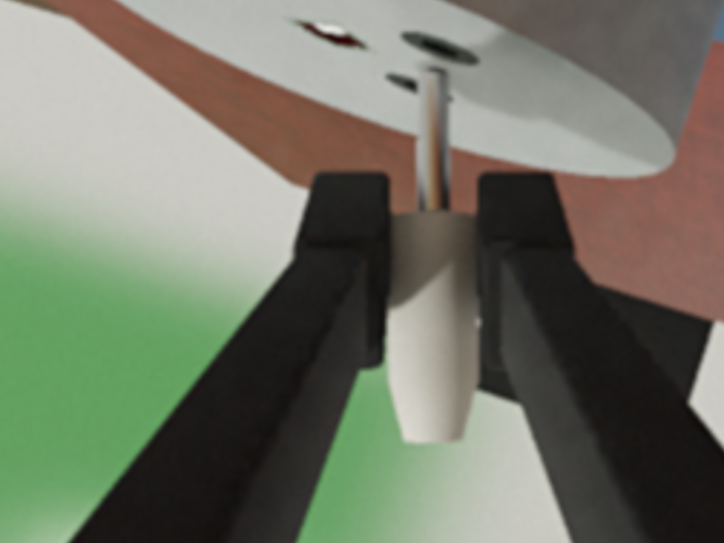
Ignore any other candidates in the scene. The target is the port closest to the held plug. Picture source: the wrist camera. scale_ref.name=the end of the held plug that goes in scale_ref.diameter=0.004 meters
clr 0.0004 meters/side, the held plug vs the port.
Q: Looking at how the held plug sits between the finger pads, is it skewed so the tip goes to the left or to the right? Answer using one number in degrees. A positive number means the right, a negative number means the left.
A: 0
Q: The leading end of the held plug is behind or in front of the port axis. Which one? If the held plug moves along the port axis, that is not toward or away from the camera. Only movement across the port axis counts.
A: behind
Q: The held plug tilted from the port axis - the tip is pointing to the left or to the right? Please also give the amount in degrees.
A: 19° left
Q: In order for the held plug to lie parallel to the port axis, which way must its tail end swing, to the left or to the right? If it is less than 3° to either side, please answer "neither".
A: left
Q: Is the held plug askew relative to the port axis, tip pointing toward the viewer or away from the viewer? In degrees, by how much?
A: 2° away
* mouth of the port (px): (439,48)
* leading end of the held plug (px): (433,70)
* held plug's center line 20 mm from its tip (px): (433,233)
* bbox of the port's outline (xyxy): [421, 40, 458, 56]
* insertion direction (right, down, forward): [0.33, -0.94, 0.13]
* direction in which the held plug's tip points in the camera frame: [0.00, -0.99, 0.14]
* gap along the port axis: 2 mm
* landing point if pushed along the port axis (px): (438,57)
